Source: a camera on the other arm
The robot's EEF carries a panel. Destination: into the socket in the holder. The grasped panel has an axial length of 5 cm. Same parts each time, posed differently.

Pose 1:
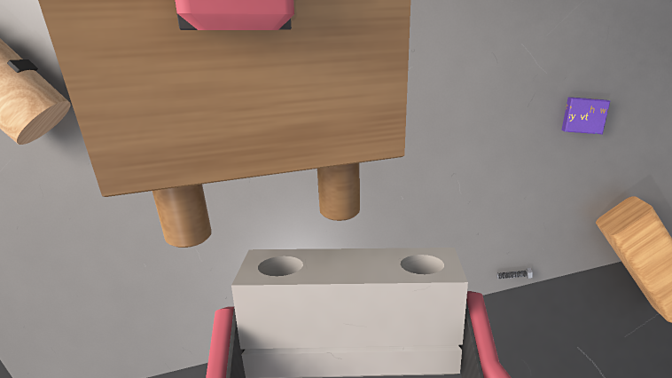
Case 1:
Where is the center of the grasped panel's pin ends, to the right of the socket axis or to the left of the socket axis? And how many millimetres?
16.5 mm left

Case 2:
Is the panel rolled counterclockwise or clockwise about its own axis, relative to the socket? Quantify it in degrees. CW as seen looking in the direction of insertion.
19° counterclockwise

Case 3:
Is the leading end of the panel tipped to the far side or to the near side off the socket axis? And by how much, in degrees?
8° to the far side

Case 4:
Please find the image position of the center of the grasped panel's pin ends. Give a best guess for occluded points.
[268, 224]

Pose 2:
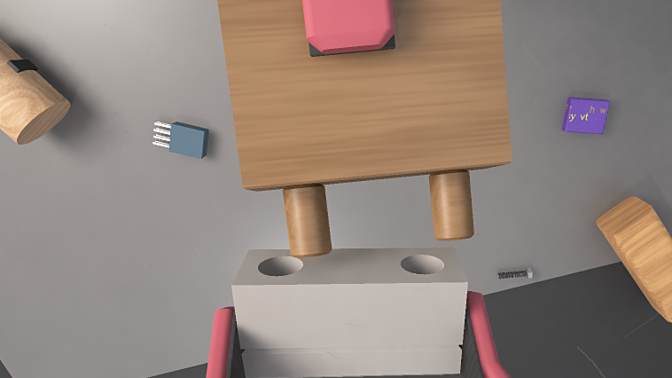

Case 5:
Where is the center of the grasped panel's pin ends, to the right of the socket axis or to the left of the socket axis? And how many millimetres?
6.8 mm right

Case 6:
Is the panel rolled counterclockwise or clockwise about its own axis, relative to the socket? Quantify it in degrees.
6° counterclockwise

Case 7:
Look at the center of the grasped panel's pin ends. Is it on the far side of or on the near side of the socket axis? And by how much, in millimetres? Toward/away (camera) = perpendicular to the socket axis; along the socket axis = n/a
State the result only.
0.7 mm to the near side

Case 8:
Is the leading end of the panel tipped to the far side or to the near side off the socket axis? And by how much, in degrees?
19° to the near side

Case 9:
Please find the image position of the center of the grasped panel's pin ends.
[384, 246]

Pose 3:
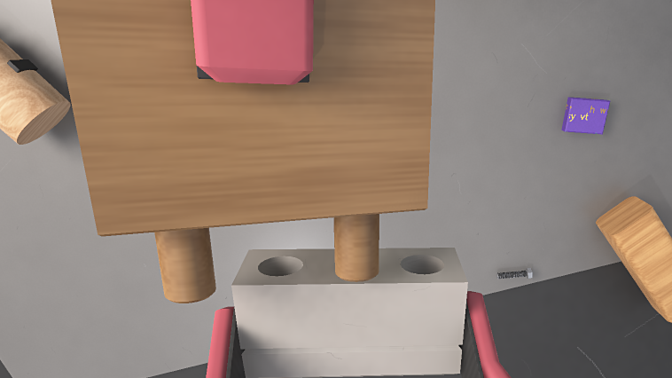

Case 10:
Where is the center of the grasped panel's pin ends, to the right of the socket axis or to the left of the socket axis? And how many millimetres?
14.5 mm left

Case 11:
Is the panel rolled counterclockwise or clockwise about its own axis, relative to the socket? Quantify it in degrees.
16° counterclockwise

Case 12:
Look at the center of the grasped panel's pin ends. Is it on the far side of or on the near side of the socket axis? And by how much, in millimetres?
12.2 mm to the near side

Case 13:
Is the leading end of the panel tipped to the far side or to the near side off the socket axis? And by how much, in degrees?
5° to the near side

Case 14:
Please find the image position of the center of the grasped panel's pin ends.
[278, 284]

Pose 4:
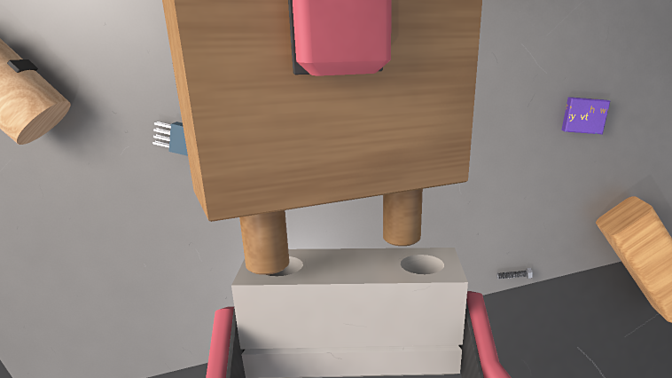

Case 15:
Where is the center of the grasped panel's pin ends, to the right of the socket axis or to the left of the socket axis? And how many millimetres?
2.7 mm left

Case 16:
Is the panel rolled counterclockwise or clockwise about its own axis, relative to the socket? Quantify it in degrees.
25° counterclockwise

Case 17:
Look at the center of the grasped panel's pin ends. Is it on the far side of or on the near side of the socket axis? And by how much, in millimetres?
0.4 mm to the far side

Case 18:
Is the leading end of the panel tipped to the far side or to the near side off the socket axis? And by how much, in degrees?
0°

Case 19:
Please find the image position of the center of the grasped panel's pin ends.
[338, 252]

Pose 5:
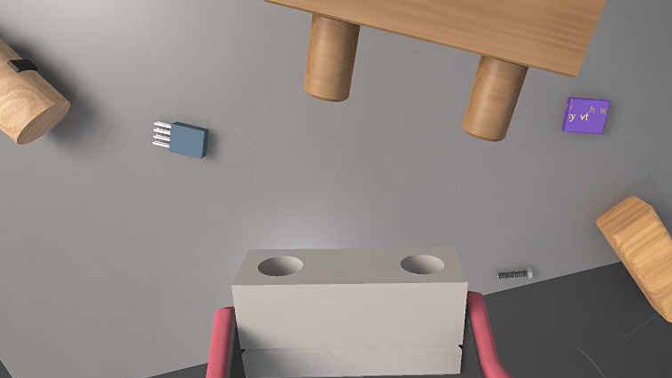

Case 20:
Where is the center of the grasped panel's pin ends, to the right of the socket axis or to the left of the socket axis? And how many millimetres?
10.4 mm right

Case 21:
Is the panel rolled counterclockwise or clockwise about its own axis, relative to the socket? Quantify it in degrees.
10° clockwise

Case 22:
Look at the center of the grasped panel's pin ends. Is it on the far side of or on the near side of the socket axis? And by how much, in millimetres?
0.1 mm to the far side

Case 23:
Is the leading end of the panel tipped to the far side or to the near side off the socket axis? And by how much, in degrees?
5° to the far side

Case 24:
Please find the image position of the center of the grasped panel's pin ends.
[404, 115]

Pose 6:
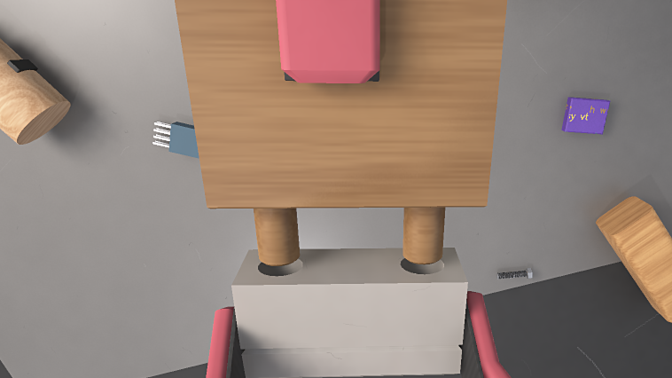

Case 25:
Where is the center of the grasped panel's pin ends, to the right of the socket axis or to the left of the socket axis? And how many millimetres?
0.0 mm

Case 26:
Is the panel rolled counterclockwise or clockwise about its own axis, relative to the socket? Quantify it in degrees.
0°

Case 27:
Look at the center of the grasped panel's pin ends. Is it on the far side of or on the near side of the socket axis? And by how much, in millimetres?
0.0 mm

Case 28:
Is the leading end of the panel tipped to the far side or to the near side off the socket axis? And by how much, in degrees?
0°

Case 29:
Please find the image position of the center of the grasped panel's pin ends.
[351, 257]

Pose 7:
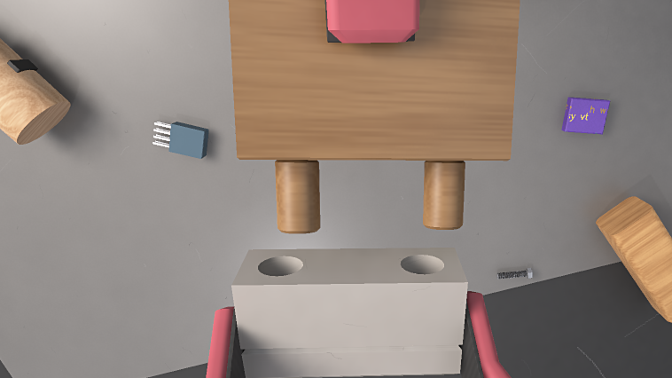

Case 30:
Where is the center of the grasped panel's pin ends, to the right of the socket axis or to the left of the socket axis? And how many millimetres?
4.5 mm right

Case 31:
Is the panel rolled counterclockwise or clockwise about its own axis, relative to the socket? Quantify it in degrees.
10° counterclockwise

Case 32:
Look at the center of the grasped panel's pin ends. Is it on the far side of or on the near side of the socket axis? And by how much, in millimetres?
0.1 mm to the far side

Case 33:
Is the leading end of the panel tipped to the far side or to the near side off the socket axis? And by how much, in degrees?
13° to the near side

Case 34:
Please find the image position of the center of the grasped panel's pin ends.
[373, 229]

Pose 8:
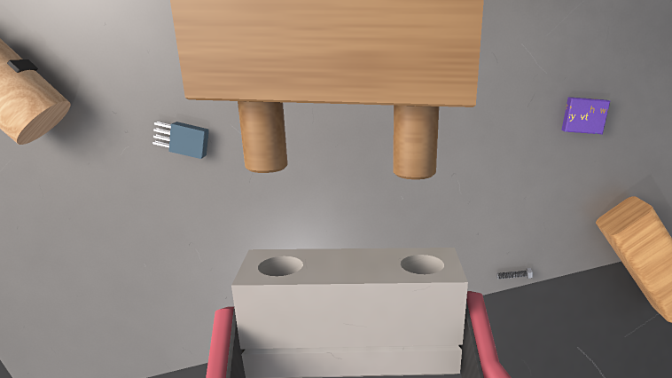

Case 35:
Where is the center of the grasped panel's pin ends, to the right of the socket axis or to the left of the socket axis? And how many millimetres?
2.0 mm left

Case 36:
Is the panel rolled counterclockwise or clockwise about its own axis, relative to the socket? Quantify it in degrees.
10° clockwise

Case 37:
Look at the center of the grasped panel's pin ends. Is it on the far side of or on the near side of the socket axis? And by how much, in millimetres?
2.4 mm to the far side

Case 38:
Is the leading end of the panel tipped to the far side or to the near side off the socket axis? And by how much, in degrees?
1° to the near side

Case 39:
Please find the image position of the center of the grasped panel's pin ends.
[339, 171]
